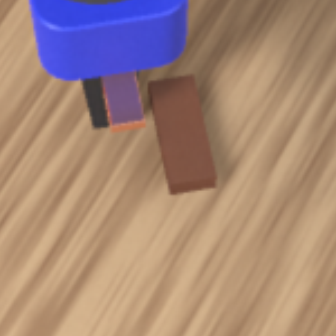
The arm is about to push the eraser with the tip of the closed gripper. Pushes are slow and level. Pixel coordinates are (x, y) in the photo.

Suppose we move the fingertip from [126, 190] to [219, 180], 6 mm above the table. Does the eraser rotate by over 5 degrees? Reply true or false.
true
